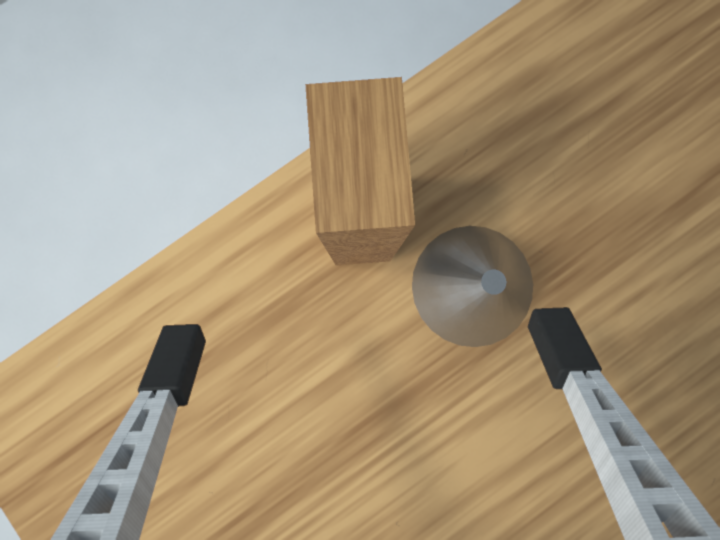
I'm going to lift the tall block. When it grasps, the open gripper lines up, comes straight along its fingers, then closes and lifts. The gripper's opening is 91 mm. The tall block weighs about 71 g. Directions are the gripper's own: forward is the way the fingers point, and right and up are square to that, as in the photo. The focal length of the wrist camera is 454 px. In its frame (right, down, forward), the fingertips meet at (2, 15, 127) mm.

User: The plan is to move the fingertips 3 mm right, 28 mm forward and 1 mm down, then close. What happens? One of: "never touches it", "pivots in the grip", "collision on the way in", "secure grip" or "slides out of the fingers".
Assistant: never touches it

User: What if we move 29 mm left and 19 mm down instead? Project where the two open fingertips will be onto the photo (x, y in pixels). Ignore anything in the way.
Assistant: (125, 379) and (422, 365)

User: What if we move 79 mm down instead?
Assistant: (255, 467) and (486, 456)

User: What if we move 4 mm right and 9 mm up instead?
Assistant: (212, 310) and (552, 294)
